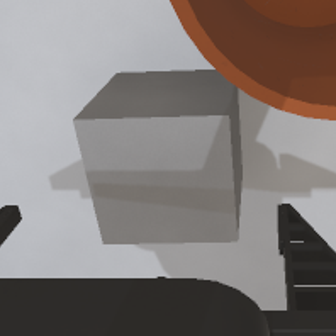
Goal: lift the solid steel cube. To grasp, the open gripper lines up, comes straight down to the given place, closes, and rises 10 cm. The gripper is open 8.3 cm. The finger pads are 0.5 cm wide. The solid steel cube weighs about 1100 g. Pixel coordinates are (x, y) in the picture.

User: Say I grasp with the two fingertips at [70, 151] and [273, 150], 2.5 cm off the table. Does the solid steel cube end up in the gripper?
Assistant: Yes.
